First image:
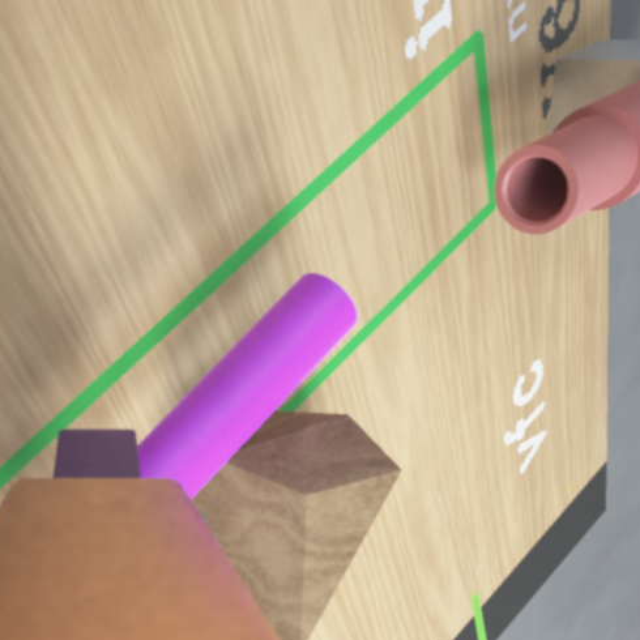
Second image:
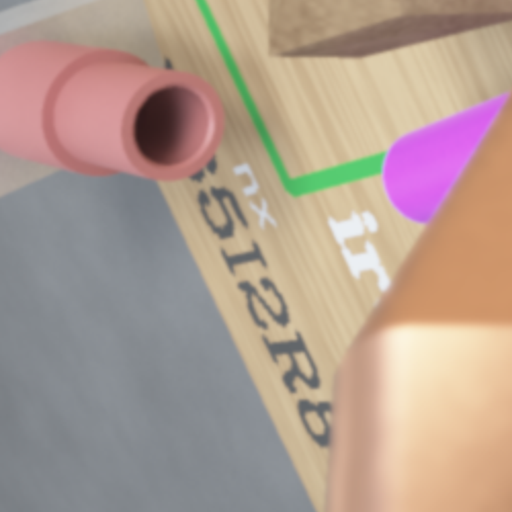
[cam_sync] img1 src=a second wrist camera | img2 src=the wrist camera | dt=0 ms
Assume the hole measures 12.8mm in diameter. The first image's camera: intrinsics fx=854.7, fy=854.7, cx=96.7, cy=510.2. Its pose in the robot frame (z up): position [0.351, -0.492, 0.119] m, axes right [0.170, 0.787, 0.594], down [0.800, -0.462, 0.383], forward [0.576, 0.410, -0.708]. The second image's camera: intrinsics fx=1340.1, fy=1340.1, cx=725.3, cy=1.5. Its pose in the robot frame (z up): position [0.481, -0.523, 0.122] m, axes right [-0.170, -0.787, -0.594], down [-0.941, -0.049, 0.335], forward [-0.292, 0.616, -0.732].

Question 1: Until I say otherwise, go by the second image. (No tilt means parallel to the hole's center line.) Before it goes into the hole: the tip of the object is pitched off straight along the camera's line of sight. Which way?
Away from the lens

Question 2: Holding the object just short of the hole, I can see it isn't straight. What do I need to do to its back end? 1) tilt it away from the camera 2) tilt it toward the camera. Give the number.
1

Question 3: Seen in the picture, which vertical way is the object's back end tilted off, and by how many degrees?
Up, 17°

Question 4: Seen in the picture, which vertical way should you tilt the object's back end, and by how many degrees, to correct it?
Down, 17°

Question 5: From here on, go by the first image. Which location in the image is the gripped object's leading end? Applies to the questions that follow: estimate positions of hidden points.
[327, 301]

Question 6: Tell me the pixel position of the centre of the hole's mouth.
[534, 190]

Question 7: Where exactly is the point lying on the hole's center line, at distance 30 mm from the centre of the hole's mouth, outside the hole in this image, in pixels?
[442, 240]

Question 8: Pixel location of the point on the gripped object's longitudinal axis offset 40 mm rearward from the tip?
[172, 463]

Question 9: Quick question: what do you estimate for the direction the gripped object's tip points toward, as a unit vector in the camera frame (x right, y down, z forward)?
[0.68, -0.71, 0.18]

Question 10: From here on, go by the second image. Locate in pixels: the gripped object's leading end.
[425, 176]

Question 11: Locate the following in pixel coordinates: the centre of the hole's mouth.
[174, 126]

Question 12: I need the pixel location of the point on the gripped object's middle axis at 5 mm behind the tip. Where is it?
[445, 169]

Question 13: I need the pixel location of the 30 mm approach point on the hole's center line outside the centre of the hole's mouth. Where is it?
[283, 148]

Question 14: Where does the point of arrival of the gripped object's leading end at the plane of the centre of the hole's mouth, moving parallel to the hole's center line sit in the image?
[174, 126]

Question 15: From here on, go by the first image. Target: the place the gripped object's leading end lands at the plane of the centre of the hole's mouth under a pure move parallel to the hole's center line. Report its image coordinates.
[534, 190]

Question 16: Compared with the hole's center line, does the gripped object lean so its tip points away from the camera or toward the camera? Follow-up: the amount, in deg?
toward, 12°
